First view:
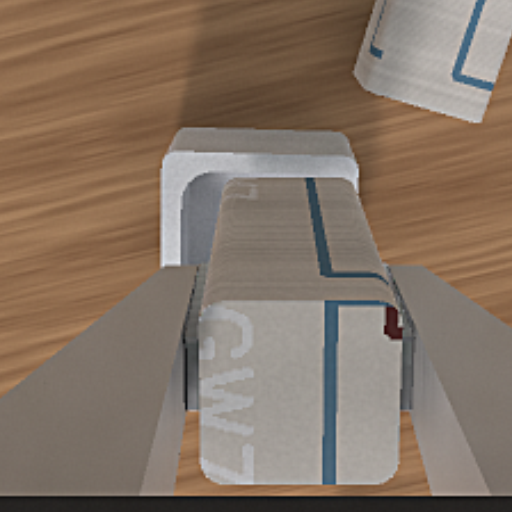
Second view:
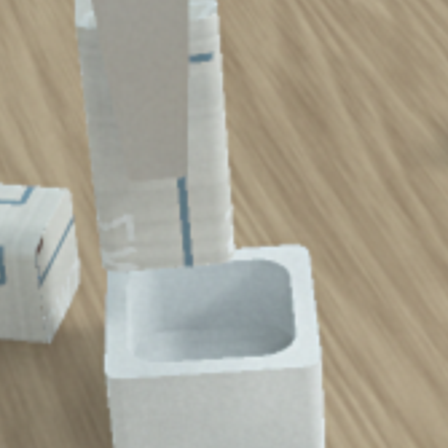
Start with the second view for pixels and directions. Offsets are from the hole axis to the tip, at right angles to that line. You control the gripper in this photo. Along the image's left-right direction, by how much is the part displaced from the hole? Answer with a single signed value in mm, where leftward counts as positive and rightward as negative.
+7.4 mm
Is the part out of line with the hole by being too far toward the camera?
No
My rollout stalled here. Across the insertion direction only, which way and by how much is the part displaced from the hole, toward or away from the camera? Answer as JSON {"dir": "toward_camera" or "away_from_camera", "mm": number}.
{"dir": "away_from_camera", "mm": 6.4}
